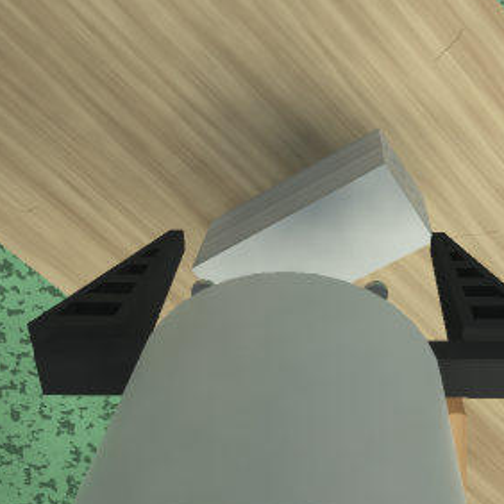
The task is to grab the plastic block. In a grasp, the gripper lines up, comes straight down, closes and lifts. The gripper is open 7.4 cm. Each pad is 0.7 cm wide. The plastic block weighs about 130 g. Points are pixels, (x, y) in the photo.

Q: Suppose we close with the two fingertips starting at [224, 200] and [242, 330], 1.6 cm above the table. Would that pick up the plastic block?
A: No.
